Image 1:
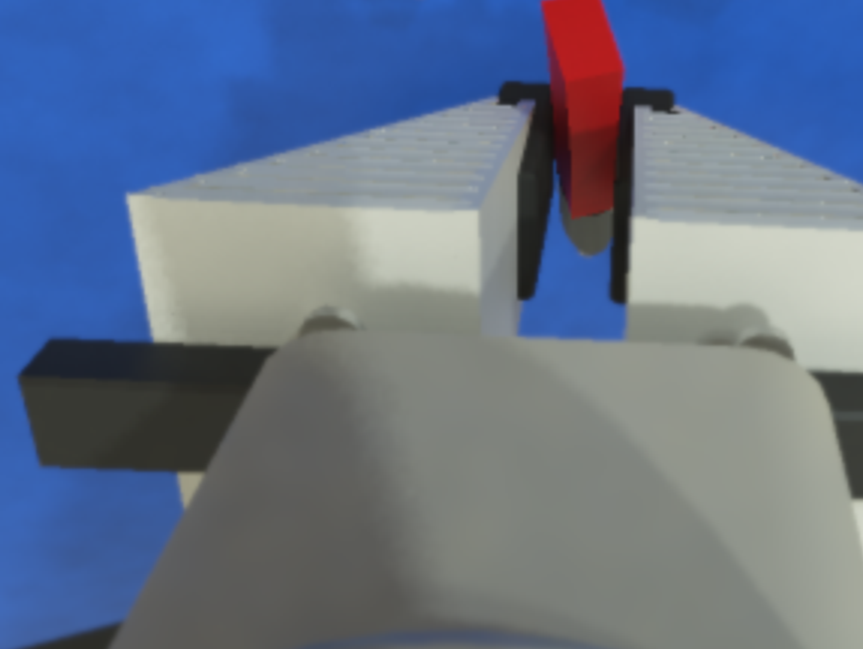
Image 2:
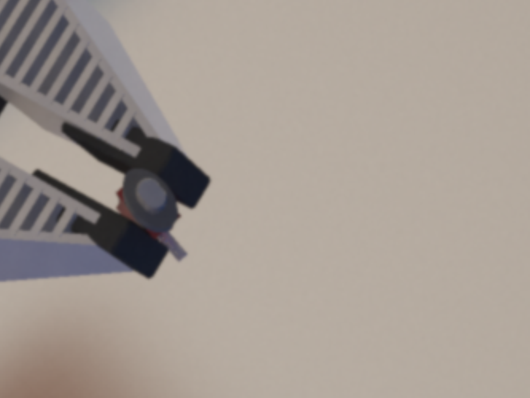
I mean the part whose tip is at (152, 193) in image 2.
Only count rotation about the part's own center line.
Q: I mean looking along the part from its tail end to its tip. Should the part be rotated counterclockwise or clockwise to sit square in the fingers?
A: Clockwise
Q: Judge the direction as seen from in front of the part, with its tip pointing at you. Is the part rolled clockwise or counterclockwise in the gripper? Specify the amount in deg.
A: 18 deg clockwise
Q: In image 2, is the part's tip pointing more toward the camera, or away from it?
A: Toward
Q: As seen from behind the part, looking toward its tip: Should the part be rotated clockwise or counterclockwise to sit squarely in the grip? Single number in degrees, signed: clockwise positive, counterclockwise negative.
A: 18
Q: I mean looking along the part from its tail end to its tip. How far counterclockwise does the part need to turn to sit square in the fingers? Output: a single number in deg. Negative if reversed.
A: -18
